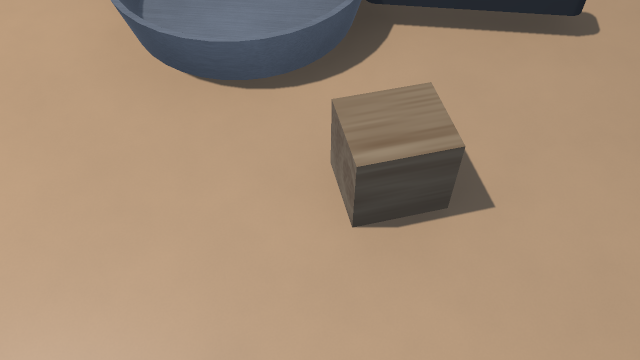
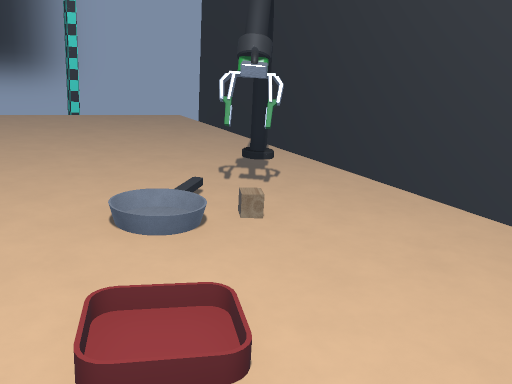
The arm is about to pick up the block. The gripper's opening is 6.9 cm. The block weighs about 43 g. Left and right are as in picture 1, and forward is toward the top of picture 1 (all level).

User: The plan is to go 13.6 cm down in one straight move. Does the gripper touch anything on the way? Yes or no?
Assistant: Yes
